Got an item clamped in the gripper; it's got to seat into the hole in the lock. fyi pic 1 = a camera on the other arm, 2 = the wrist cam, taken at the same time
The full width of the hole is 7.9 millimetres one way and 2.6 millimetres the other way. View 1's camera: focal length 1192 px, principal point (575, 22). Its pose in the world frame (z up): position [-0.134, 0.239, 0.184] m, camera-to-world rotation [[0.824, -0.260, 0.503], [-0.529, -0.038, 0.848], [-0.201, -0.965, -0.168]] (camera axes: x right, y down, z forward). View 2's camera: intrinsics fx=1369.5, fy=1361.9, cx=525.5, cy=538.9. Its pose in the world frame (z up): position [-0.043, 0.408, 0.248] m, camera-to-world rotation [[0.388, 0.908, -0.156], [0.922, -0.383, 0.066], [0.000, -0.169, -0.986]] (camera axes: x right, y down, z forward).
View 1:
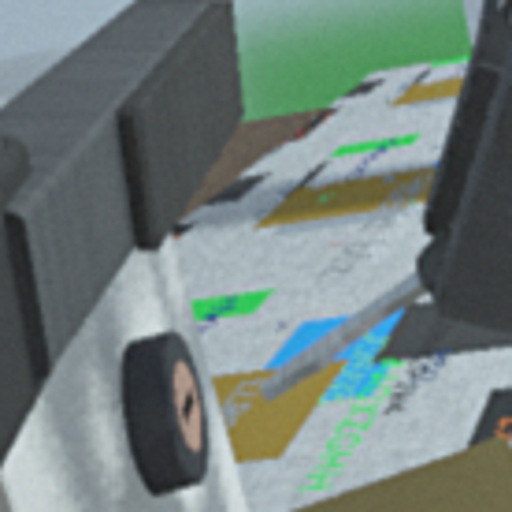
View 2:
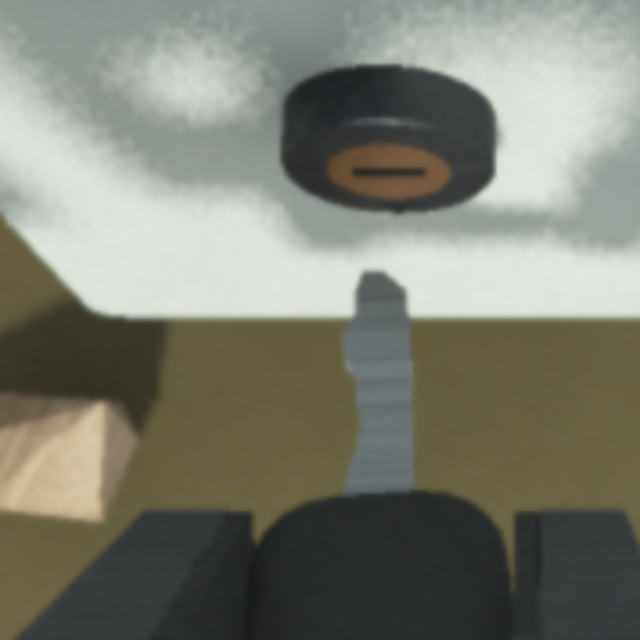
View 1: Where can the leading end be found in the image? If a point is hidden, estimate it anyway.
(264, 394)
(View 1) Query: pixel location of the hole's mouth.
(187, 405)
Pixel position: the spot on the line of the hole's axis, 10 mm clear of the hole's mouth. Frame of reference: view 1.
(254, 387)
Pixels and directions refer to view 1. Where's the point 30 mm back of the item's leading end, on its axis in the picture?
(431, 275)
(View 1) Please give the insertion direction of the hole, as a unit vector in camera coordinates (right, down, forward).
[-0.97, 0.22, -0.13]
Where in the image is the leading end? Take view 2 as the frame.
(373, 275)
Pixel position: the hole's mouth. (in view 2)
(389, 172)
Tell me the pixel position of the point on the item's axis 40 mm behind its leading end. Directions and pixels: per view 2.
(380, 608)
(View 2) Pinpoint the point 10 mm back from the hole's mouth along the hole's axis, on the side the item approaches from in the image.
(387, 260)
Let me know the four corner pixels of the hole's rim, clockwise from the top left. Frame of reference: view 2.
(350, 166), (425, 166), (427, 177), (353, 177)
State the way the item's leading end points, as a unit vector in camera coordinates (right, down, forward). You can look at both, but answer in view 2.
[-0.07, -0.86, 0.51]
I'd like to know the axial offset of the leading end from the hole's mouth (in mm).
11.4 mm
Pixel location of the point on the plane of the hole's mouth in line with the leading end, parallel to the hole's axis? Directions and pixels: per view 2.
(375, 175)
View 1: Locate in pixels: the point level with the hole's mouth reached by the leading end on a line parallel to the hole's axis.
(187, 415)
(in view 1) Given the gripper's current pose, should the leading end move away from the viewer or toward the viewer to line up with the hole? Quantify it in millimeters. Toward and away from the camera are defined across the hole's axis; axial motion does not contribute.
Away, 1.2 mm
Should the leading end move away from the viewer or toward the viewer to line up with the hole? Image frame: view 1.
Away
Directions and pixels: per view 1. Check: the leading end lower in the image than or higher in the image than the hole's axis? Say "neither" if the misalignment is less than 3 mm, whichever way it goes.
neither
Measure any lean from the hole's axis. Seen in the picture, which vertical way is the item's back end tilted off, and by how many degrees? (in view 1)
Up, 20.7°
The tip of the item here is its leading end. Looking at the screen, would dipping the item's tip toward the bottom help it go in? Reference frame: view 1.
No
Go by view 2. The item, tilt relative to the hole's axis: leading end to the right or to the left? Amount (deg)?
Left, 1.9°
